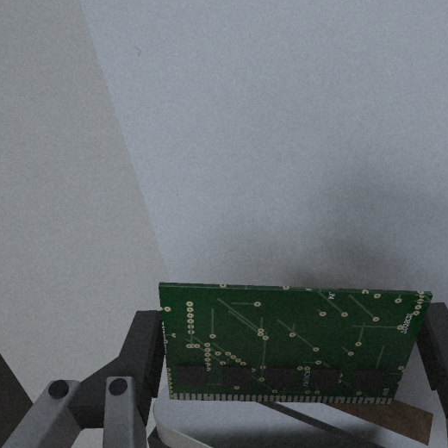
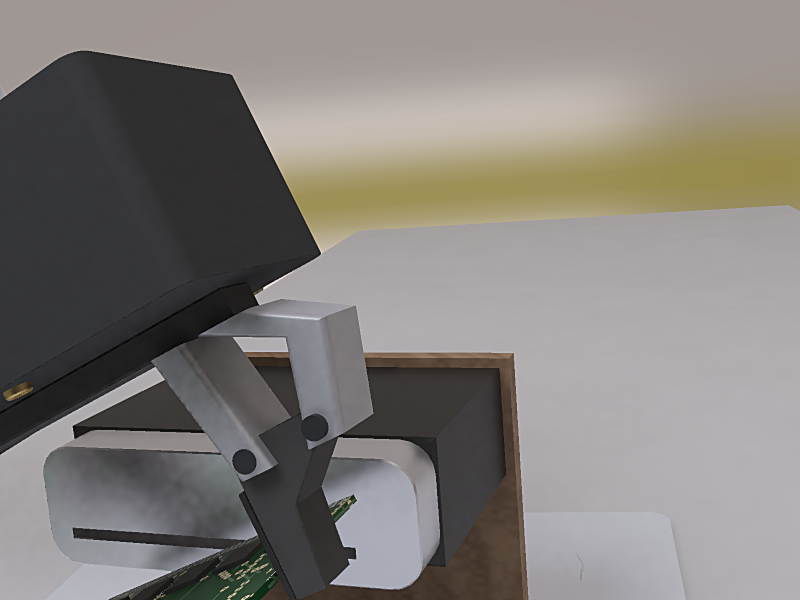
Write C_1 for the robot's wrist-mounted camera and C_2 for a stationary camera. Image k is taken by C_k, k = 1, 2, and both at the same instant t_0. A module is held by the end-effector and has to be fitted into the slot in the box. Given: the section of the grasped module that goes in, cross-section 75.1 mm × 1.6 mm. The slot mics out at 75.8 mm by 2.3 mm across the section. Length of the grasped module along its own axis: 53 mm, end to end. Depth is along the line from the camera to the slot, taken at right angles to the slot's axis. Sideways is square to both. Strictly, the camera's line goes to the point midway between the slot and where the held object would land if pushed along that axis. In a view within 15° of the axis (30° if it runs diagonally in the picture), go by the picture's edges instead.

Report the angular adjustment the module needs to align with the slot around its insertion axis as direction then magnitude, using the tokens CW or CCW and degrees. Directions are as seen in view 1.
CW 25
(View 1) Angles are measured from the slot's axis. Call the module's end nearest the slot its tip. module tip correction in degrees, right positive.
3
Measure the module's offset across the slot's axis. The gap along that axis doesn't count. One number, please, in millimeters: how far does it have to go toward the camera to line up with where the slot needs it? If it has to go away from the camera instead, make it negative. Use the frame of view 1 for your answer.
+0.6 mm
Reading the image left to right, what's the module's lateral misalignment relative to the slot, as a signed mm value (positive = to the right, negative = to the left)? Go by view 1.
-10.4 mm
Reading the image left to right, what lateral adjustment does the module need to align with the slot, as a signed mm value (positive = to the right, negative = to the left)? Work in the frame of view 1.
+10.4 mm
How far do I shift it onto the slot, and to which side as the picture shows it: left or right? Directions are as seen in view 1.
10.4 mm to the right
